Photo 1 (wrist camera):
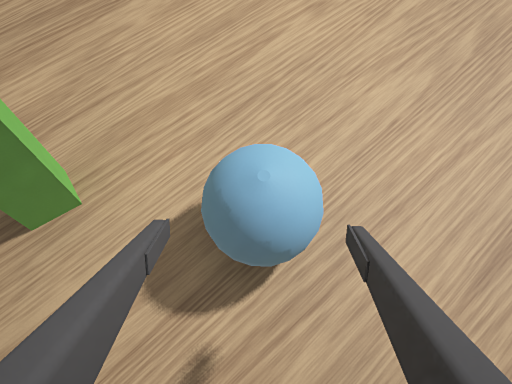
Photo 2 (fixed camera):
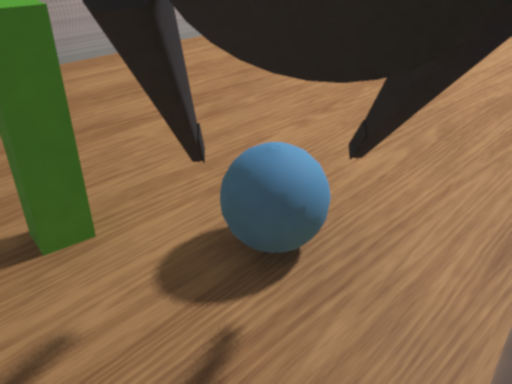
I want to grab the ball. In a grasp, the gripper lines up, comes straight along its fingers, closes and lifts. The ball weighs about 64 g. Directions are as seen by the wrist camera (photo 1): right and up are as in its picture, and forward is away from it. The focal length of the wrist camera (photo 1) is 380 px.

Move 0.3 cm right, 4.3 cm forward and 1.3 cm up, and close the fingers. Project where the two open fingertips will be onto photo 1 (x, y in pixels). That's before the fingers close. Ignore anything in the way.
(196, 192) and (330, 197)

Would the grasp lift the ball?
Yes

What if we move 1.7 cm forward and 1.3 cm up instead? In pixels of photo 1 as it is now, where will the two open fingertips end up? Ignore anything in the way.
(179, 190) and (336, 195)
